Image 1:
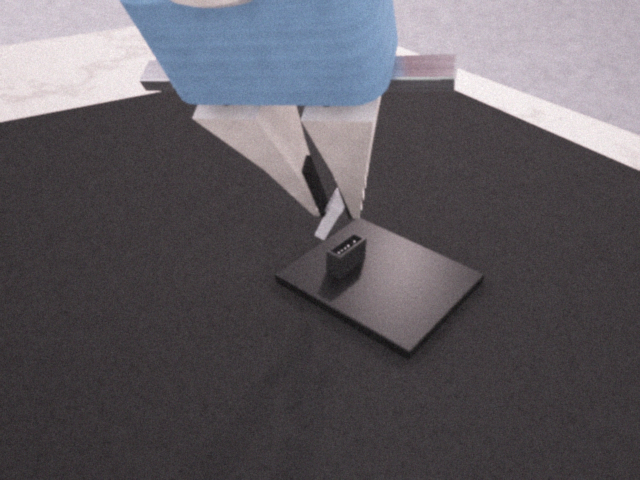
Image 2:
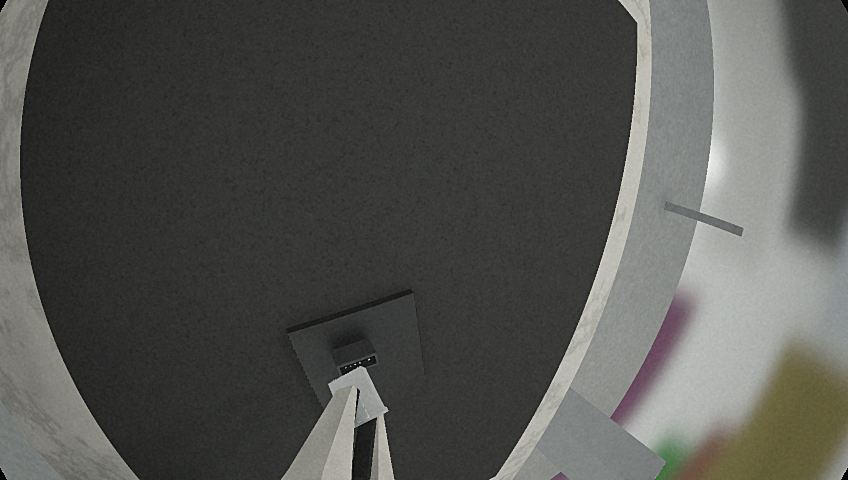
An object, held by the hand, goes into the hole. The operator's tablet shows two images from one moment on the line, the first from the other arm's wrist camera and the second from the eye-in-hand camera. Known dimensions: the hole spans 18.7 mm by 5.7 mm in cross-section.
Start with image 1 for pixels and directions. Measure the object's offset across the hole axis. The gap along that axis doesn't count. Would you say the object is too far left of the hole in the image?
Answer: Yes
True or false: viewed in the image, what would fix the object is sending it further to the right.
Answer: True
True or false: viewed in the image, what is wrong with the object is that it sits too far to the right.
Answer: False
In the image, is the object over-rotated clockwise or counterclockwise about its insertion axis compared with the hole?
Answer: counterclockwise
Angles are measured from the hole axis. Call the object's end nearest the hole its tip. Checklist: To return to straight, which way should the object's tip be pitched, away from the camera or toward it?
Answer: The tip should be pitched 15° toward the camera.
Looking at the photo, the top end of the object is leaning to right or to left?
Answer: right
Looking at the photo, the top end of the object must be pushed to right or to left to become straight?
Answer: left
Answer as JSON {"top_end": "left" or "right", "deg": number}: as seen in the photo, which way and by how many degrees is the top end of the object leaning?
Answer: {"top_end": "right", "deg": 20}
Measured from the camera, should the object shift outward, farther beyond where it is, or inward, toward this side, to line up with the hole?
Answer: Outward
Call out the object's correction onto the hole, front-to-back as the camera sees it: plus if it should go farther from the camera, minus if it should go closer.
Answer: +1.2 mm
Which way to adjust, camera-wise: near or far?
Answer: Far.
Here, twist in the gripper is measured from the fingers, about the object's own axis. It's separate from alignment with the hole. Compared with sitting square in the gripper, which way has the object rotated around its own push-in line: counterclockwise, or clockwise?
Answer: It has rotated clockwise, by 3 degrees.
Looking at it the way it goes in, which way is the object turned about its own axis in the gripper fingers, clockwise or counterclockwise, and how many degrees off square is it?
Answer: 3° clockwise
